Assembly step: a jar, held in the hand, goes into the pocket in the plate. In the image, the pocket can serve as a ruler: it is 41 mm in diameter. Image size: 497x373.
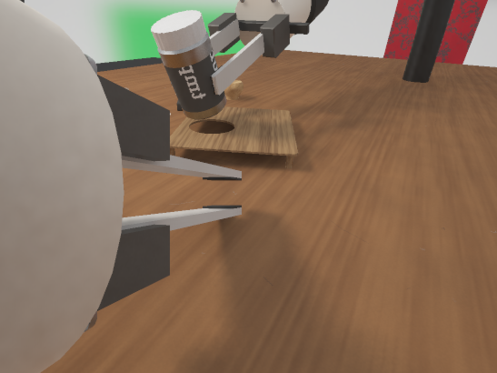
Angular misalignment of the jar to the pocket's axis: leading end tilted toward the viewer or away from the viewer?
Away

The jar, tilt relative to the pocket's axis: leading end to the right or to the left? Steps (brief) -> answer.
Leading end at (205, 107)
50 mm back along its center line: (186, 50)
If it were straight, that would be at (203, 43)
The difference has a component of 17.3 px to the left
At about 1.3 px/mm, that's 17.3 / 1.3 = 13.3 mm
Its top leans asin(13.3 / 50) = 15° that way, so its leading end points to the right
Final answer: Right

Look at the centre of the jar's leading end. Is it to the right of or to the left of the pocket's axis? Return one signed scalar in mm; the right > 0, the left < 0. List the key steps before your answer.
Leading end at (205, 107), pocket at (212, 126)
Gap along the axis ≈ 14.7 mm
Pushed straight in, it lands at (206, 123)
Its miss has a component of 5.9 px to the left
Scale that way ≈ 1.12 px/mm
Offset = 5.9 / 1.12 = 5.3 mm
Final answer: -5.3
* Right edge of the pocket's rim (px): (234, 126)
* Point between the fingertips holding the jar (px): (191, 82)
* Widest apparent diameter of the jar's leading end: 40 px
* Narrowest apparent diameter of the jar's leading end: 21 px
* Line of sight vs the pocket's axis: 72°
